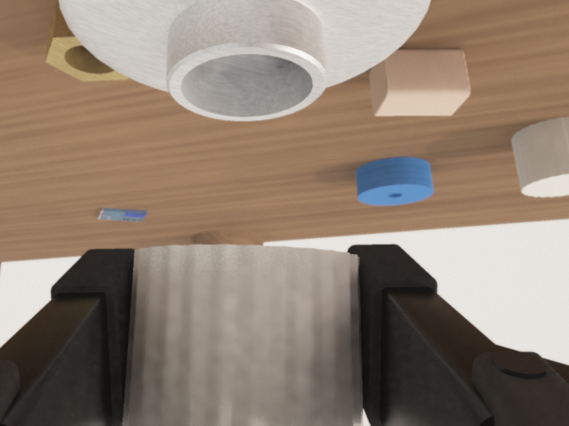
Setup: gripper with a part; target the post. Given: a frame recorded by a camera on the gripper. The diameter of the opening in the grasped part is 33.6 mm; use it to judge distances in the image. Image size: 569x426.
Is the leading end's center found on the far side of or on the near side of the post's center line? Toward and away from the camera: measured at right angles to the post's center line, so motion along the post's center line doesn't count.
Near side

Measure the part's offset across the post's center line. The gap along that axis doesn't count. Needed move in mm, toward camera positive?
-3.9 mm

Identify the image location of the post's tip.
(246, 89)

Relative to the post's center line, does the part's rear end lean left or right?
Left

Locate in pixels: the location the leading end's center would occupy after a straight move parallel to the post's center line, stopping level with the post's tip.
(242, 79)

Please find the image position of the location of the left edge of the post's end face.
(170, 90)

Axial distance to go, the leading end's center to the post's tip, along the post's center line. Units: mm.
34.1 mm

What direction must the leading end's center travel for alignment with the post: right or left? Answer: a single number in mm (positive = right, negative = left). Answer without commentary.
0.8

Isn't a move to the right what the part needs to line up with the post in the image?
Yes

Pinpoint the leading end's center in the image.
(246, 255)

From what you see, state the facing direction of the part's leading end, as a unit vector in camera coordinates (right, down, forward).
[0.03, -0.97, 0.23]

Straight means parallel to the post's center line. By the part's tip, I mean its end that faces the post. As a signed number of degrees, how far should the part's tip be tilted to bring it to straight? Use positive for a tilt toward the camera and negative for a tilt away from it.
-6°

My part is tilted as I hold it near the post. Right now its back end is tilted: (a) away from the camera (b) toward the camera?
a

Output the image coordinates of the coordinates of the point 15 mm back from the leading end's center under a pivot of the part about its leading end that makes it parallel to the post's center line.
(248, 347)

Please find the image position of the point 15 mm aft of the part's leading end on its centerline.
(244, 347)

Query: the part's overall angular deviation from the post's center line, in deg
6

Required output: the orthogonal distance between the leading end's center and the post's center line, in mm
4.0
